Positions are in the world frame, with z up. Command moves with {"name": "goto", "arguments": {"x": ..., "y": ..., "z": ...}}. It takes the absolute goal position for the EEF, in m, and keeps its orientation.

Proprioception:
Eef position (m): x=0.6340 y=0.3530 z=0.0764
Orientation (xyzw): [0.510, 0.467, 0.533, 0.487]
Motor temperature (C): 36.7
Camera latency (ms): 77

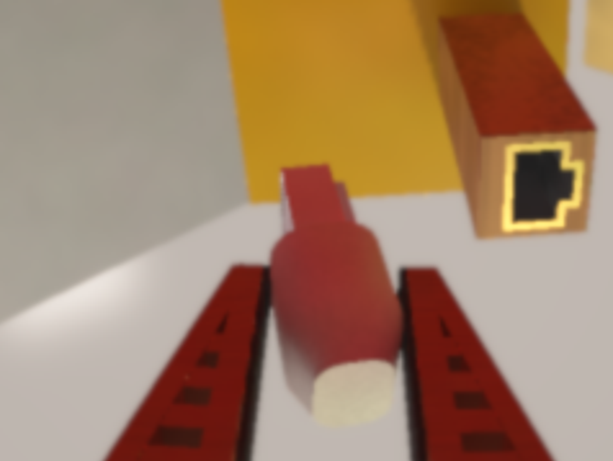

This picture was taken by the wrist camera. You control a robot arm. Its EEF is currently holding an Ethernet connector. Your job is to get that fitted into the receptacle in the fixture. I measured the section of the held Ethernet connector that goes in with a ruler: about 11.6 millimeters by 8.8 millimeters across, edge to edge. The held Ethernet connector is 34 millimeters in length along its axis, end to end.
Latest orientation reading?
[0.510, 0.467, 0.533, 0.487]
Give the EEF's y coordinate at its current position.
0.3530
